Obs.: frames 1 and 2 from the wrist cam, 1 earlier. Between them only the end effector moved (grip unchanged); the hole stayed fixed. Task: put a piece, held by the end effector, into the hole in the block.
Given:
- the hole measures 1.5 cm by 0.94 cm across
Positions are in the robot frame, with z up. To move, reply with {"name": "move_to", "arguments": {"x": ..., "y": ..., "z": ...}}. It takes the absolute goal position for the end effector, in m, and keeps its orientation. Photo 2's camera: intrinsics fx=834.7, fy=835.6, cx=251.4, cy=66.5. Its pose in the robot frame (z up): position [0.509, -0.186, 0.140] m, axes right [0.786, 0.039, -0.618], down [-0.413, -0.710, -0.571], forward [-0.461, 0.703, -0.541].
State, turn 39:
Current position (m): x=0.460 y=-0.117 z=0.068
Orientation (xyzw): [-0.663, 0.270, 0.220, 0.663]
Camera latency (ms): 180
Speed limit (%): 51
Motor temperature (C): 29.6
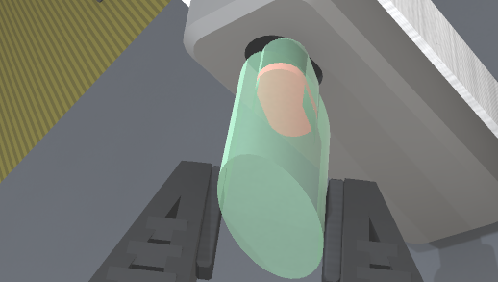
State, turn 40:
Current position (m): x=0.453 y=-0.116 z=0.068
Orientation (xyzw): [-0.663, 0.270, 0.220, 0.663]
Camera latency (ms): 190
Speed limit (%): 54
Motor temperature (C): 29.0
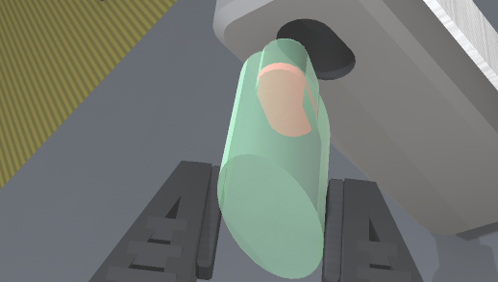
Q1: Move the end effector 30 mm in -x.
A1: {"name": "move_to", "arguments": {"x": 0.423, "y": -0.116, "z": 0.068}}
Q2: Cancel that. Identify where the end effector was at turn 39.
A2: x=0.460 y=-0.117 z=0.068
